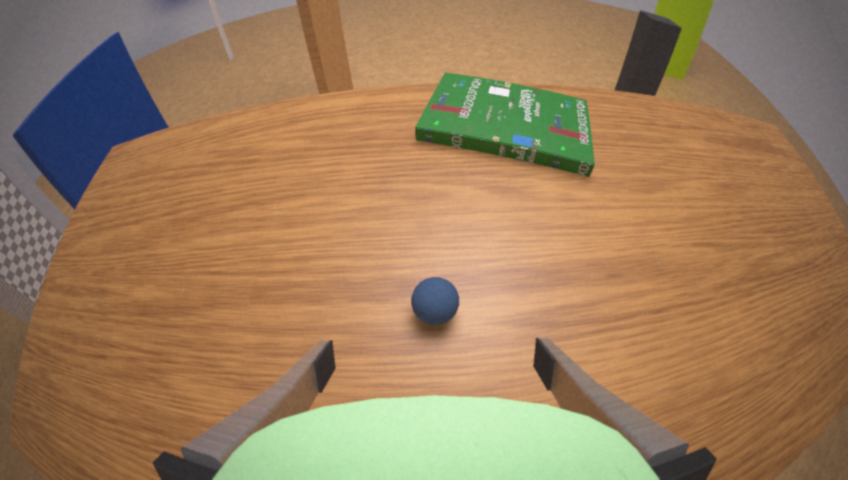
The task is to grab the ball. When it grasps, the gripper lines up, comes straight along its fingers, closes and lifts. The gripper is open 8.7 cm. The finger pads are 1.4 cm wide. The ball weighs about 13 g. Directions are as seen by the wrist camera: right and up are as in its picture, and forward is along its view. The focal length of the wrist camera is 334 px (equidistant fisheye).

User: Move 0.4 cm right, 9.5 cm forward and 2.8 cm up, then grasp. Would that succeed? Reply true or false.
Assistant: false

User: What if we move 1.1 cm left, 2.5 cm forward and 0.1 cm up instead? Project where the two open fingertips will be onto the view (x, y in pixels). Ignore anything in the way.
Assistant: (327, 335) and (498, 335)

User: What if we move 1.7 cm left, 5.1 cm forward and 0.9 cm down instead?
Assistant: (328, 338) and (477, 339)

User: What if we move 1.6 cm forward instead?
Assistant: (342, 343) and (523, 341)

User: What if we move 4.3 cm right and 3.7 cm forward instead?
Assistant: (432, 333) and (584, 325)
